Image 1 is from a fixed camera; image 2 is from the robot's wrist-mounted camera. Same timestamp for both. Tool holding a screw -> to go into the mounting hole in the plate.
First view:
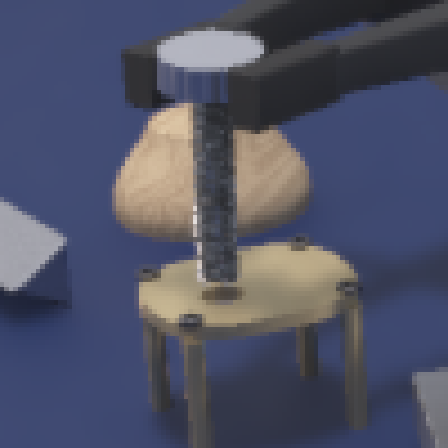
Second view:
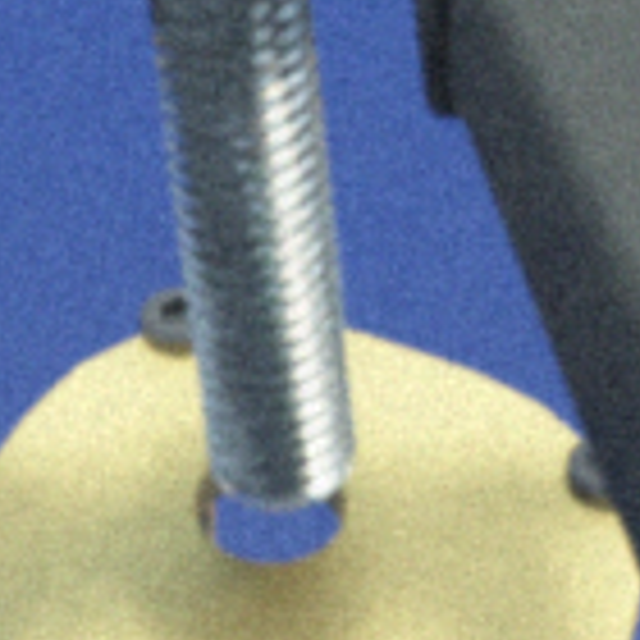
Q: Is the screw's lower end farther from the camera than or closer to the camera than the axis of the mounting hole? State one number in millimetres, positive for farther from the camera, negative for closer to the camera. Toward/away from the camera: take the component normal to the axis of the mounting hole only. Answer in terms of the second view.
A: 0.1

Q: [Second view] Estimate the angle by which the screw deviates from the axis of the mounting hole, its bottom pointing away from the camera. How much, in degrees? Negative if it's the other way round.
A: -1

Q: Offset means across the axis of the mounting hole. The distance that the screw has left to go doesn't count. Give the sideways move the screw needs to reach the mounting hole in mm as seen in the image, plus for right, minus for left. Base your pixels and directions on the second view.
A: -0.8 mm

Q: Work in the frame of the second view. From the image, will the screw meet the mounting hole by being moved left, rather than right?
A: Yes

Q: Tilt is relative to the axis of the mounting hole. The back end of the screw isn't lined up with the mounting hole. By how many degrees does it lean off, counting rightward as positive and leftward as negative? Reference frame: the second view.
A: -6°

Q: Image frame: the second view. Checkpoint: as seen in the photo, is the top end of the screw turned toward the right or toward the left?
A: left
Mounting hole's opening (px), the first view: (222, 294)
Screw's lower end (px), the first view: (218, 278)
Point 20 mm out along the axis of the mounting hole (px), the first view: (215, 212)
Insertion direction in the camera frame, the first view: [0.08, 0.94, 0.32]
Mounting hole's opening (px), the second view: (270, 502)
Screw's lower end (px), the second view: (283, 458)
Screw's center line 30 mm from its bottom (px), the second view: (239, 83)
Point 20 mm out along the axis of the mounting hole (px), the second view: (273, 269)
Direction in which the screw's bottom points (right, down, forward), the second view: [0.10, 0.89, 0.43]
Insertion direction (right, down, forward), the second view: [0.00, 0.89, 0.46]
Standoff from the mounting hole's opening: 3.9 mm
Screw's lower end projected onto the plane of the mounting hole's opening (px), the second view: (282, 502)
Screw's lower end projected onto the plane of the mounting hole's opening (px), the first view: (219, 293)

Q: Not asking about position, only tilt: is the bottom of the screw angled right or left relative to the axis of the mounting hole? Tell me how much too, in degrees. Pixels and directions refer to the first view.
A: Left, 3 deg

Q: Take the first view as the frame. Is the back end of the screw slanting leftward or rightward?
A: It slants rightward.
